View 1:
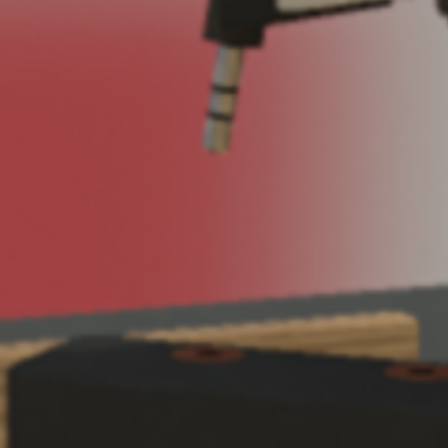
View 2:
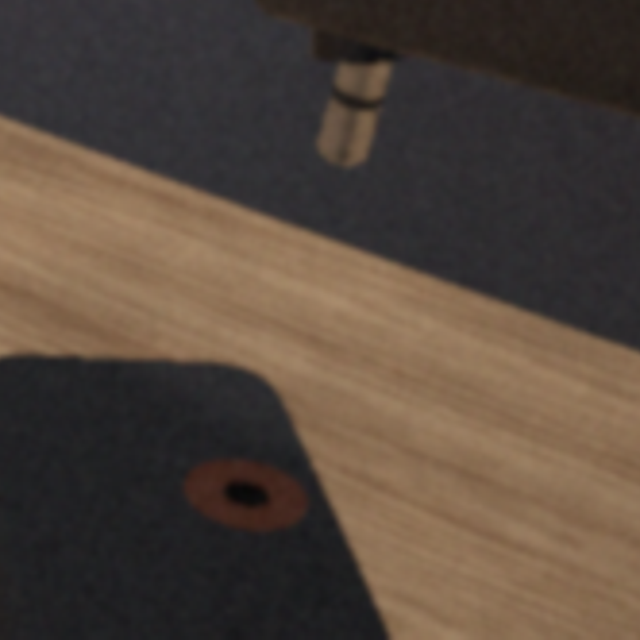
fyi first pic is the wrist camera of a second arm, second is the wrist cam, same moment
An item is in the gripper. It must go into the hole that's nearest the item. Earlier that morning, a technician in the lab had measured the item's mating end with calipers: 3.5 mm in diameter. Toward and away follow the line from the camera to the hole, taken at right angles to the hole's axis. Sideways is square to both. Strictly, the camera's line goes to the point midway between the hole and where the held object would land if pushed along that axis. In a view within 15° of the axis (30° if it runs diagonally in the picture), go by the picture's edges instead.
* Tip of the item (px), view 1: (214, 151)
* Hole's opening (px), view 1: (208, 353)
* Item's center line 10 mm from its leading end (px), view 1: (227, 74)
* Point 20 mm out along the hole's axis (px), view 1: (212, 197)
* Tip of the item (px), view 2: (340, 155)
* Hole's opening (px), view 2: (246, 494)
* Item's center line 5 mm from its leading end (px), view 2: (359, 87)
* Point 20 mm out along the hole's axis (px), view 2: (314, 237)
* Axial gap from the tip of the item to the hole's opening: 25.8 mm
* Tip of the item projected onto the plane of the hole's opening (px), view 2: (253, 494)
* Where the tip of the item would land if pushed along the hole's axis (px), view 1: (210, 352)
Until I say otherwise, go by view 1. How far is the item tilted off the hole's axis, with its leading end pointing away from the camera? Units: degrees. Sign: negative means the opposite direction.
2.3
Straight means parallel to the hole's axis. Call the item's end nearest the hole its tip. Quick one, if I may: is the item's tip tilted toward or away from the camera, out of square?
Away
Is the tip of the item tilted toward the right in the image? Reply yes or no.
no
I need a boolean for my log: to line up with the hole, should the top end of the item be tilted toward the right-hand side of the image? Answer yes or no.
no
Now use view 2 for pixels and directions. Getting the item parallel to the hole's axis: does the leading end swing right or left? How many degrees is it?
3.9 degrees right
